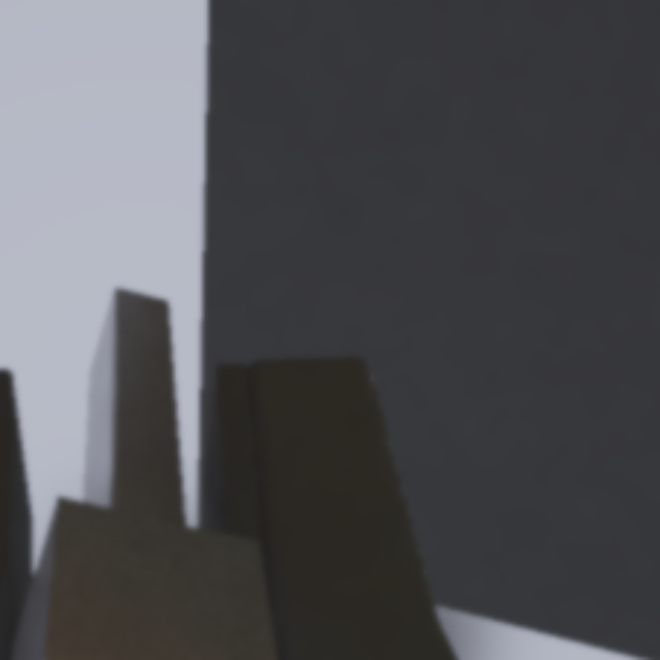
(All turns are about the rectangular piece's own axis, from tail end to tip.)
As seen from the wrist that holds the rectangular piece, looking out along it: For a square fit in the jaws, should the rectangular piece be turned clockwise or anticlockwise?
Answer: Anticlockwise
